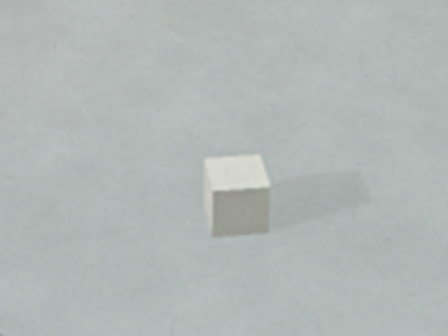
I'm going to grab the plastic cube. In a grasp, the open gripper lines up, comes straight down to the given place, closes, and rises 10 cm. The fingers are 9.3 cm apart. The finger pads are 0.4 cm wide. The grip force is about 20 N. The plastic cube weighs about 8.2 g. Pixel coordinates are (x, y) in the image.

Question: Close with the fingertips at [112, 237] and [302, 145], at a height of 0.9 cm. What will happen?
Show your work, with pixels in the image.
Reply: Way in: clear.
The fingers overlap it by 1.2 cm from their tips.
They meet a corner or a slope.
That's too steep for friction to hold.
Answer: It slips out as the fingers close.
